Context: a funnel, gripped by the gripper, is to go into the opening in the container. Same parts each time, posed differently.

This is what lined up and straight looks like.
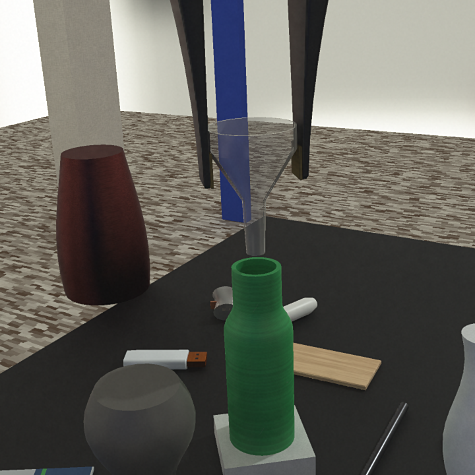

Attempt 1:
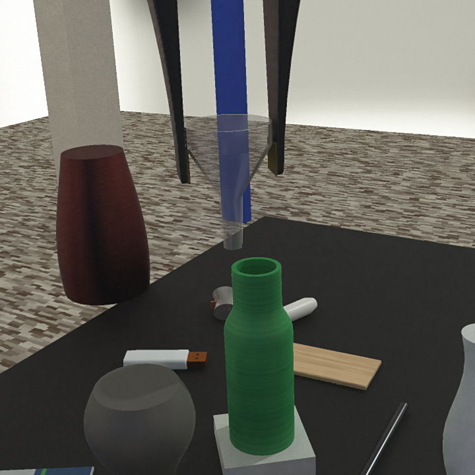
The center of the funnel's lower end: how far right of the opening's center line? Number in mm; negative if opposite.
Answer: -11
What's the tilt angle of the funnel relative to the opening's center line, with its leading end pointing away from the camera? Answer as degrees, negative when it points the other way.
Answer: 0
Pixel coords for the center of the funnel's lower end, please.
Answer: (233, 246)
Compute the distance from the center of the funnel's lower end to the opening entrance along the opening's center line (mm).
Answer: 8 mm

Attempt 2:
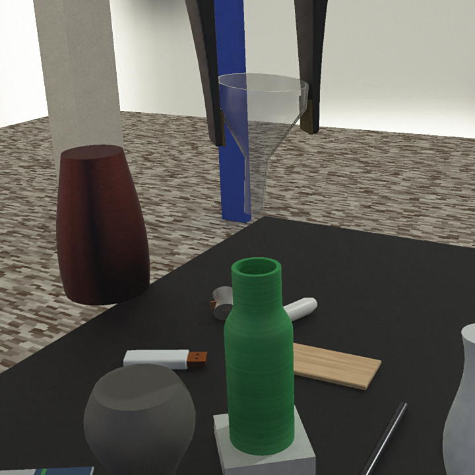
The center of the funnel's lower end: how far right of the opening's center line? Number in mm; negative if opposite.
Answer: 0
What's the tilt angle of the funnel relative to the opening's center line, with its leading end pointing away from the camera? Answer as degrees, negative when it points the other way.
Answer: 3
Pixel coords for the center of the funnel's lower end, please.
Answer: (253, 211)
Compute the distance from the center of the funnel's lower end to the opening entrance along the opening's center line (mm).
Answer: 27 mm
